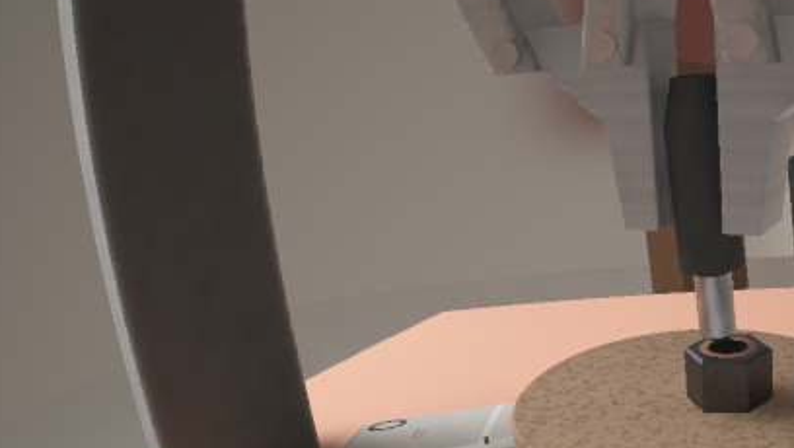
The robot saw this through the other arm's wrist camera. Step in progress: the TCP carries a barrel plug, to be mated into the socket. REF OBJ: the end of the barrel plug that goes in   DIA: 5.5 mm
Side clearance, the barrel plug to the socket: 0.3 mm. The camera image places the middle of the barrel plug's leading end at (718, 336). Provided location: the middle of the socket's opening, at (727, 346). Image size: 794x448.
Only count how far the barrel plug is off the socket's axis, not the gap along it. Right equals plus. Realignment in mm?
1 mm

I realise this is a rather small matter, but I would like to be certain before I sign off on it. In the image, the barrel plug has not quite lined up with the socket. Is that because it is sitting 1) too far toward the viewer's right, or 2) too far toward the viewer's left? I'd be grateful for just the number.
2

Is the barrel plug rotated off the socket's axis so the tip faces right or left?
right
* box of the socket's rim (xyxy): [707, 339, 748, 354]
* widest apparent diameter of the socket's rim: 41 px
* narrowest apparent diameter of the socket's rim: 15 px
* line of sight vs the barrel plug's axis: 70°
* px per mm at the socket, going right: 6.7
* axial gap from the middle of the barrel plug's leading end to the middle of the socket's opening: 0.001 m
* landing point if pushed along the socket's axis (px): (719, 344)
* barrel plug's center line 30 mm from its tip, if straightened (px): (709, 137)
